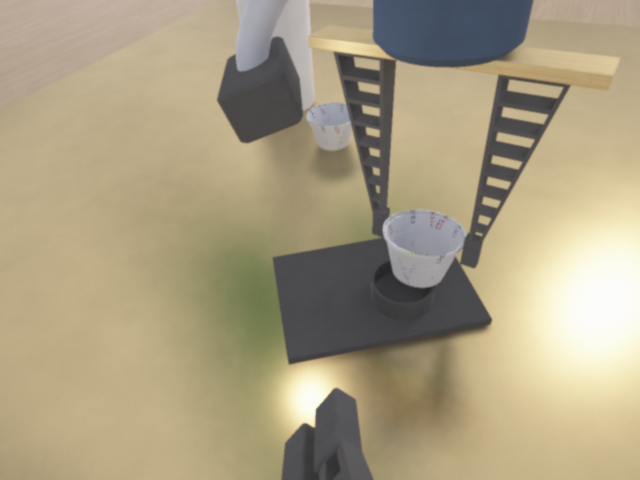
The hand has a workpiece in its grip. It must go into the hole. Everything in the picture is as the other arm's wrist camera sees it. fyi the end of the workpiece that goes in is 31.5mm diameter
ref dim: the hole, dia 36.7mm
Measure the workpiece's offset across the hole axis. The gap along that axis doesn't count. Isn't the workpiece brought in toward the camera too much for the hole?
No

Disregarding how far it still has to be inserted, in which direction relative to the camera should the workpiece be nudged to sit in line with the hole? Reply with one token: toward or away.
toward

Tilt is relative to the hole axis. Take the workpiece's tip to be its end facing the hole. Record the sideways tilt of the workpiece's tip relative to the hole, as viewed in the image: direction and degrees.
Left, 2.1°

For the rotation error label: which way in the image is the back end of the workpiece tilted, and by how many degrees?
Right, 2.1°

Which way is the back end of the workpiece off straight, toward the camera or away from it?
Away from the camera, by 8.0°.

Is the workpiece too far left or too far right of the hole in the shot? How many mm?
Right, 8 mm
